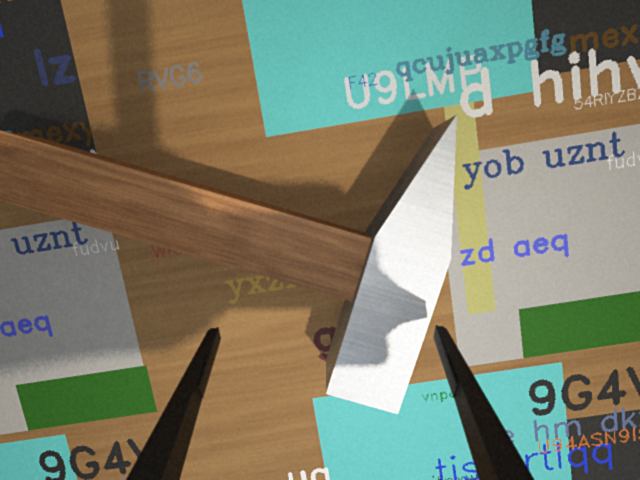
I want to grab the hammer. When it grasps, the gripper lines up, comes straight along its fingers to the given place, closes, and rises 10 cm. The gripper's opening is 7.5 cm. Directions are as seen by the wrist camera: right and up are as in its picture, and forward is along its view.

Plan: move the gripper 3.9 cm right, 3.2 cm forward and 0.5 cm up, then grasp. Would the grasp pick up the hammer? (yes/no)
yes

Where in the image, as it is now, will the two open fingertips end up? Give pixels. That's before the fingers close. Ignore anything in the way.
(329, 303) and (502, 302)

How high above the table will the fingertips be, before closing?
0.6 cm

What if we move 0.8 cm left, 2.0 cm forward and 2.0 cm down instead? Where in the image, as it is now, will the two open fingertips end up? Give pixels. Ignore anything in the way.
(214, 369) and (400, 368)

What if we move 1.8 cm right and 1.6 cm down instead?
(269, 376) and (484, 375)

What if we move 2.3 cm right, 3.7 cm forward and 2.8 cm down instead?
(292, 374) and (459, 373)

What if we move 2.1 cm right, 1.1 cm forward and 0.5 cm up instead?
(283, 311) and (480, 309)
